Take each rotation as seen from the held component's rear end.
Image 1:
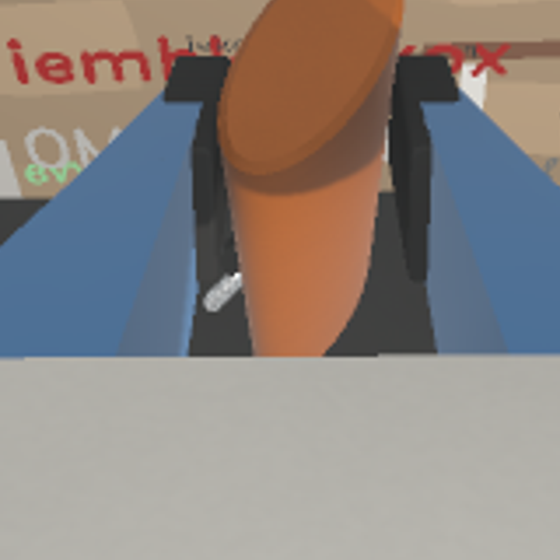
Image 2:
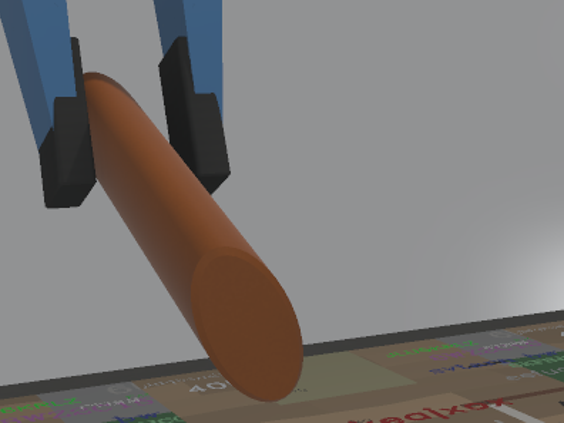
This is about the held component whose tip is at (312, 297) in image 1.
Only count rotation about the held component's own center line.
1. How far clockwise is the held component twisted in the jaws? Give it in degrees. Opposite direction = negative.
29

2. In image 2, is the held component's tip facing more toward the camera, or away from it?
Toward

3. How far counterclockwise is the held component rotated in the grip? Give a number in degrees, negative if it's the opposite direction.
-29
